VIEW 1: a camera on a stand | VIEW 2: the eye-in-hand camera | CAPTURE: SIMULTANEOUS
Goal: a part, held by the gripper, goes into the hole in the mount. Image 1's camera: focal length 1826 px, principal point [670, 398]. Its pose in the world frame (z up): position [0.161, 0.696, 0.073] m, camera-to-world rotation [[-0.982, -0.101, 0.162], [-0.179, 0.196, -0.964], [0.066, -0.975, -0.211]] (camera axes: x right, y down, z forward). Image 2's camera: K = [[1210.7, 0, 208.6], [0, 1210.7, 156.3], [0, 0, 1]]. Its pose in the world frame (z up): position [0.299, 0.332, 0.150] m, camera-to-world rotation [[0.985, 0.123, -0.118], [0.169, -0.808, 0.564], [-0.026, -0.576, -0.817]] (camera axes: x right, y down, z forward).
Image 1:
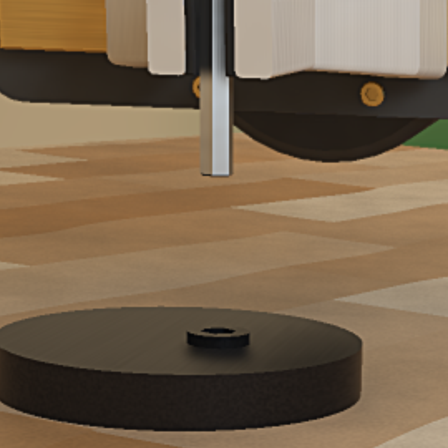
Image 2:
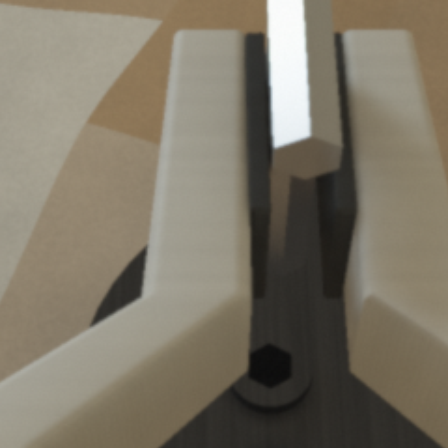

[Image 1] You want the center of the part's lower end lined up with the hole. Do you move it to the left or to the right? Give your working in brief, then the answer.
Lower end at [216, 175], hole at [218, 330]
Gap along the axis ≈ 27.3 mm
Pushed straight in, it lands at [214, 330]
Its miss has a component of 3.8 px to the left
Scale that way ≈ 5.84 px/mm
Offset = 3.8 / 5.84 = 0.7 mm
Answer: Right
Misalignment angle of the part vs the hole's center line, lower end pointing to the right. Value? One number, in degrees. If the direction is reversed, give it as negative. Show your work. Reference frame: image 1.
Lower end at [216, 175]
20 mm back along its center line: [216, 58]
If it were straight, that would be at [218, 58]
The difference has a component of 1.9 px to the left
At about 6.03 px/mm, that's 1.9 / 6.03 = 0.3 mm
Its rear end leans asin(0.3 / 20) = 1° that way, so its lower end points to the right
Answer: +1
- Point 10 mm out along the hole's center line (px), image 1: [219, 274]
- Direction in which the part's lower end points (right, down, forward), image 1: [-0.05, 0.98, 0.20]
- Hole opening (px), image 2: [269, 365]
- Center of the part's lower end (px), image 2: [280, 254]
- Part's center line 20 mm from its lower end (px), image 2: [289, 146]
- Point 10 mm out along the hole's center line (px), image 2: [271, 328]
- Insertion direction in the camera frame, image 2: [0.03, 0.58, 0.82]
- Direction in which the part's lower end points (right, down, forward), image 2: [0.01, 0.57, 0.82]
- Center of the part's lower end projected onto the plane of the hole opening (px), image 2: [275, 366]
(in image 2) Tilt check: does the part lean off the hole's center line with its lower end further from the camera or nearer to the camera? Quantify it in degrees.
1° further
